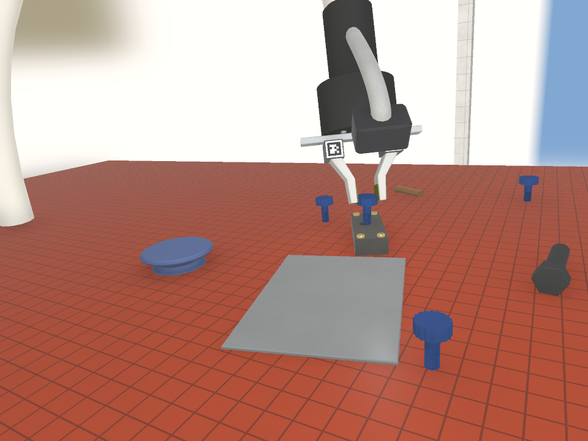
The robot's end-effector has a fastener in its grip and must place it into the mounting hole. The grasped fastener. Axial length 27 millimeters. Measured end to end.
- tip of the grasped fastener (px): (367, 223)
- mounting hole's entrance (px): (364, 223)
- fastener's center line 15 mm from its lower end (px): (367, 208)
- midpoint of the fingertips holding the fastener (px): (367, 201)
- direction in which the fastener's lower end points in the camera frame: [0.06, 0.94, 0.33]
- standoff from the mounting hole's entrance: 0.3 mm
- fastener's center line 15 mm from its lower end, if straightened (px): (366, 208)
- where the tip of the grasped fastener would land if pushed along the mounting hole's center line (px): (367, 224)
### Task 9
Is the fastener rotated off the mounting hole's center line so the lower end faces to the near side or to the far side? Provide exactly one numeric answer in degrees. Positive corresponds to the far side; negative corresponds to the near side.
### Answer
2
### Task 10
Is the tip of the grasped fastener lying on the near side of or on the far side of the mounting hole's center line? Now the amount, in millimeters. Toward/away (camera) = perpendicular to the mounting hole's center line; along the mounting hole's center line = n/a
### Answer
Can't tell exactly from this view: probably between 7.0 mm to the near side and 6.0 mm to the far side. A closer look or another angle would help.
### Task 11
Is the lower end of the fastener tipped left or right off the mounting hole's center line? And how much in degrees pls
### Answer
2 degrees left
